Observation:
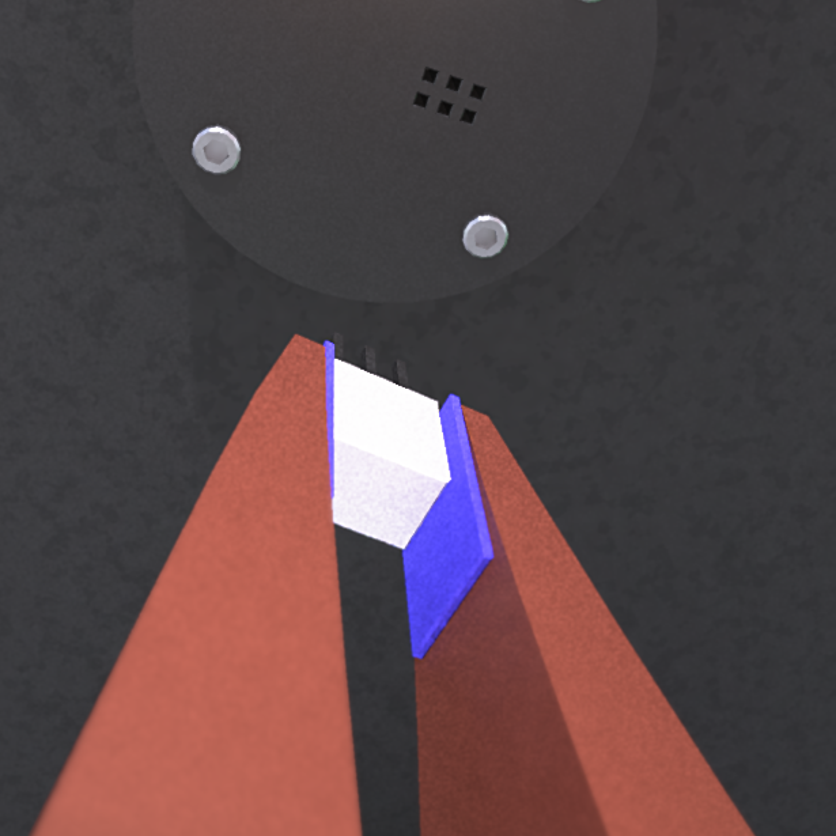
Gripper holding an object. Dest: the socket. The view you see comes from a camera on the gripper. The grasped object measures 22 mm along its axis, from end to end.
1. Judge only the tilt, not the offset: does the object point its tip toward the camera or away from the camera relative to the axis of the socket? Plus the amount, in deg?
0 degrees
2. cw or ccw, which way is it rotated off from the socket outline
cw
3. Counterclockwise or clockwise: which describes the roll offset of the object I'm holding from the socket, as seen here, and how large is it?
Clockwise, 8°.
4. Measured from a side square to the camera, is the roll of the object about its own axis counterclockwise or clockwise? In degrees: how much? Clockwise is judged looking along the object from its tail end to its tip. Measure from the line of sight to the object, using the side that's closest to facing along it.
29 degrees clockwise
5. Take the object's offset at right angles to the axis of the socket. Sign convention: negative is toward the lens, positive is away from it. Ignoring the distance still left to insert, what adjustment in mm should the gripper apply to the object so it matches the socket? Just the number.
-12.3
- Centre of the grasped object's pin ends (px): (359, 365)
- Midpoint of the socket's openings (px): (449, 96)
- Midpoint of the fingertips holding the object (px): (366, 416)
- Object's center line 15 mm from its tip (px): (363, 444)
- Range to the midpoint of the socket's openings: 14.3 cm
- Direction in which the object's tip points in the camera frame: [-0.05, -0.49, 0.87]
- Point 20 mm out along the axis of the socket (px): (466, 134)
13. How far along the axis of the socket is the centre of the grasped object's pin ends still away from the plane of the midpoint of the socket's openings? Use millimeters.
Can't tell exactly when looking along the axis: roughly 42 to 57 mm. A look from the side would settle it.
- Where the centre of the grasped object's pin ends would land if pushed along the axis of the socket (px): (352, 206)
